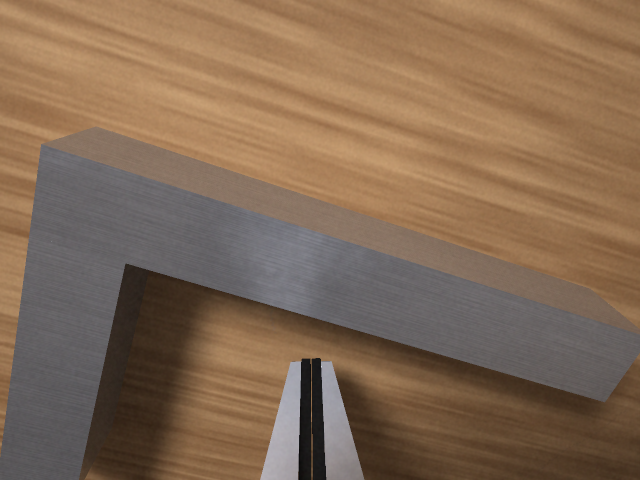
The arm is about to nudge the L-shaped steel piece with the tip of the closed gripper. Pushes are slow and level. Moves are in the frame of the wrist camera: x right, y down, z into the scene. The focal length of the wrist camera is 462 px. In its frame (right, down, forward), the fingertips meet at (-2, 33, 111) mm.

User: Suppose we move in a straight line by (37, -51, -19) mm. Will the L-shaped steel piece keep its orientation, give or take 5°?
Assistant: No
